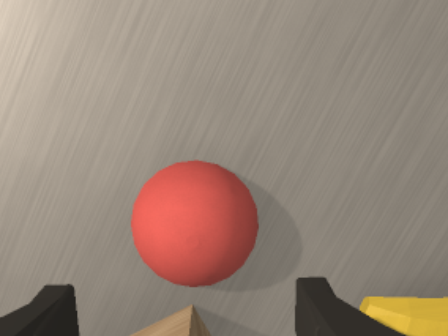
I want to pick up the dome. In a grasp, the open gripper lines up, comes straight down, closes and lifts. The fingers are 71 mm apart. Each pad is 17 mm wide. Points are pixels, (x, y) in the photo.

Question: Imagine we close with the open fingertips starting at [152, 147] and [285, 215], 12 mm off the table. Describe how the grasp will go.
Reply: It slips out of the fingers as they lift.
